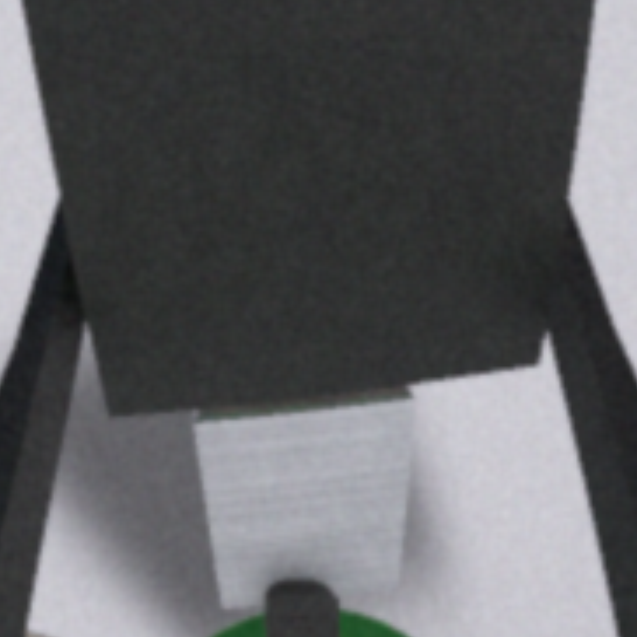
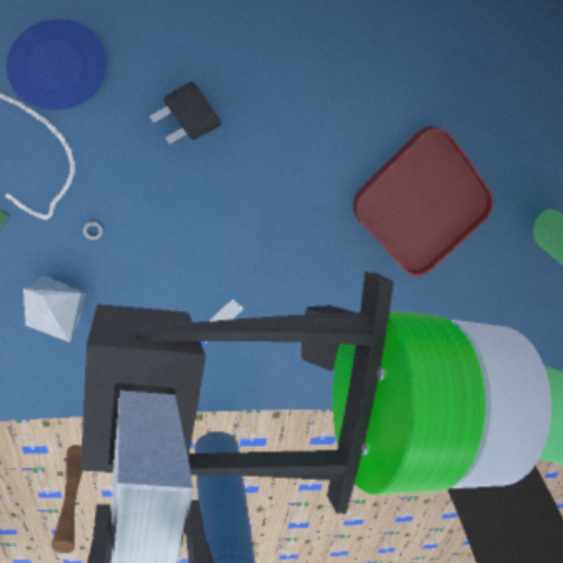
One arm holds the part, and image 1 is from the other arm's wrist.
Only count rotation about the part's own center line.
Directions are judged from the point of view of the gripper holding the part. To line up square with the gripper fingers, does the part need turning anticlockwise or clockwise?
Anticlockwise

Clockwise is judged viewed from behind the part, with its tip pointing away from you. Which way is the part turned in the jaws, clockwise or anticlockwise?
Clockwise
